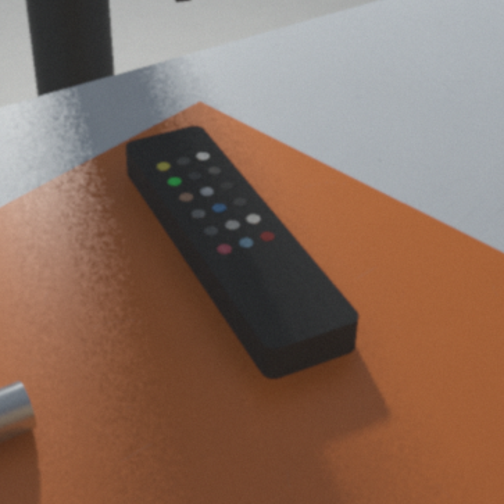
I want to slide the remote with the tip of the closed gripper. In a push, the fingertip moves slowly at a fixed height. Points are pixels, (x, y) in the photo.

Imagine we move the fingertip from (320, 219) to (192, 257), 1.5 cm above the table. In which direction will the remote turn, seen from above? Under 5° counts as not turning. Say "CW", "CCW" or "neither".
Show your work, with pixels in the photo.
In the photo, it goes mostly left.
The center of mass is at (229, 235). Projected to the push's height, it's at (229, 228).
The push's line passes below the center of mass.
Pushing left, below the center of mass, turns it clockwise.
Answer: CW
